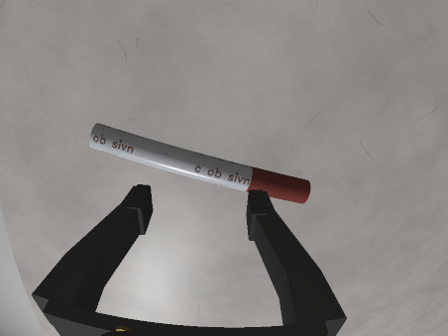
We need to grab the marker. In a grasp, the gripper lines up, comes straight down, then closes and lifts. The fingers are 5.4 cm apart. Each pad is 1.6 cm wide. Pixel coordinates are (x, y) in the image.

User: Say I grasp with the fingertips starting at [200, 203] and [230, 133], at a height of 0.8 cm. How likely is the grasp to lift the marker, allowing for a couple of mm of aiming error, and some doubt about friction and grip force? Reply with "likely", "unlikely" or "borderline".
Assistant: likely
